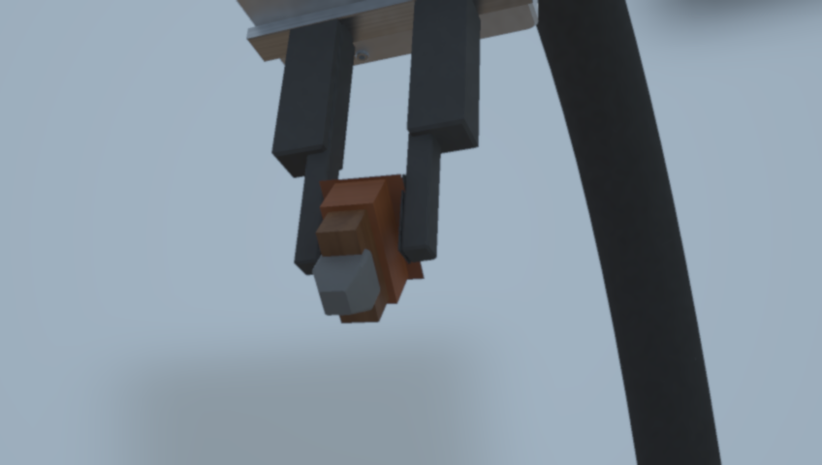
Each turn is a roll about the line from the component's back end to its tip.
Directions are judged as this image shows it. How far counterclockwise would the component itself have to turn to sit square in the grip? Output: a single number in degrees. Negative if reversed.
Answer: 4.4

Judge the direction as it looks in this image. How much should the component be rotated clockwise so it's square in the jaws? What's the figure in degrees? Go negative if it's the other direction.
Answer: -4.4

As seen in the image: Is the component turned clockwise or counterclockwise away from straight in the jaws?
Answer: Clockwise
